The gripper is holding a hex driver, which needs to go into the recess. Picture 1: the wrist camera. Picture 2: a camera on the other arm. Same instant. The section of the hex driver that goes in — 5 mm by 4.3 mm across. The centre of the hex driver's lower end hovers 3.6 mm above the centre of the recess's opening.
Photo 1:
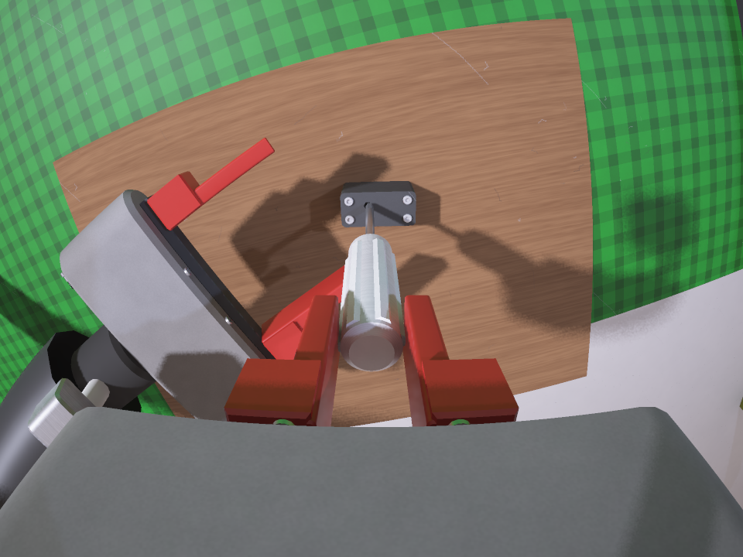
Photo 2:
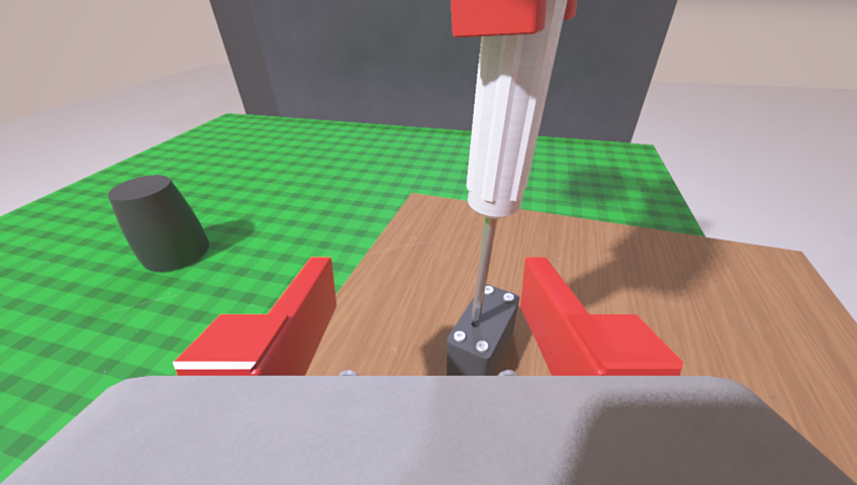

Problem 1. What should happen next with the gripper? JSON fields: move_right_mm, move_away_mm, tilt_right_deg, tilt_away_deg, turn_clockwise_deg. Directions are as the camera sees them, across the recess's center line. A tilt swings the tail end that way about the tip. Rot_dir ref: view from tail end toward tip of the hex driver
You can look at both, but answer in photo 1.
{"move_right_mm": -1.2, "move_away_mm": 0.8, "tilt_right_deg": 0, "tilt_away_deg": -3, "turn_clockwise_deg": -2}
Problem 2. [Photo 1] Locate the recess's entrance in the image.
(367, 205)
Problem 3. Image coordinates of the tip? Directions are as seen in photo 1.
(369, 206)
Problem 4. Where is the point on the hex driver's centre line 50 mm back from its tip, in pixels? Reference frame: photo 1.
(370, 236)
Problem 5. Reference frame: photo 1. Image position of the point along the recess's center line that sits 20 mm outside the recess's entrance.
(367, 215)
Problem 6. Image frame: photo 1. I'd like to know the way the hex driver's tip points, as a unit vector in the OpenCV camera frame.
[-0.01, -0.48, 0.88]
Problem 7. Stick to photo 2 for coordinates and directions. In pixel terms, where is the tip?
(475, 317)
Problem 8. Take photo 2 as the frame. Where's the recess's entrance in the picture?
(475, 324)
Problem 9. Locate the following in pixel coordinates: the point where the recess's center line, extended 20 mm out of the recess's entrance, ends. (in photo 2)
(478, 297)
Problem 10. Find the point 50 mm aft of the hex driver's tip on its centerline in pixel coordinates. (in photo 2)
(487, 242)
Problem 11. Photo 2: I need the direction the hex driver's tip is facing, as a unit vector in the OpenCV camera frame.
[-0.02, 0.78, 0.62]
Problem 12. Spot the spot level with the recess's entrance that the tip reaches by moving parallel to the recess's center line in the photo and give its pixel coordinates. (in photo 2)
(475, 321)
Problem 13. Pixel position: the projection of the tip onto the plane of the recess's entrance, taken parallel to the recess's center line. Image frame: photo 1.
(369, 204)
